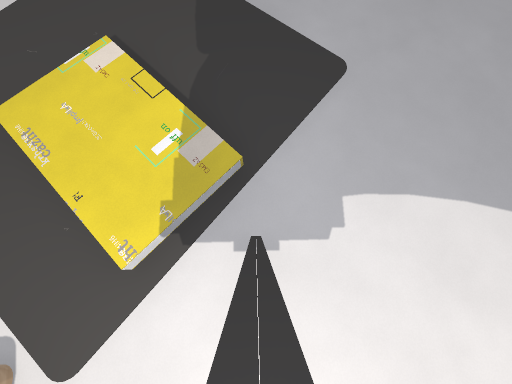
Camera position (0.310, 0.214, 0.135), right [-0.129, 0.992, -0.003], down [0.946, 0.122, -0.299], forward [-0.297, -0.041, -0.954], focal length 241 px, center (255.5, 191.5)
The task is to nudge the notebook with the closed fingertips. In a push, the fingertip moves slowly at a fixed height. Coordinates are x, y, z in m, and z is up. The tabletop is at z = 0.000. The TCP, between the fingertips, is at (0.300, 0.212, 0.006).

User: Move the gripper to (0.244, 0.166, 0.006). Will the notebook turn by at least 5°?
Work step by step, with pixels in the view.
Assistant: The push goes from (256, 246) to (192, 142).
In the view, it goes mostly up.
The center of mass is at (117, 138).
The push's line passes right of the center of mass.
Pushing up, right of the center of mass, turns it counterclockwise.
Answer: Yes

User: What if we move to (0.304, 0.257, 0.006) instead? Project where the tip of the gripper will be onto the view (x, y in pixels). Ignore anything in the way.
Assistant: (340, 265)

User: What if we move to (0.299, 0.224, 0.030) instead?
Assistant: (284, 242)

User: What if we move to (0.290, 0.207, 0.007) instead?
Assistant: (249, 225)

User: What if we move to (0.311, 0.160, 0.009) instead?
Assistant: (150, 253)
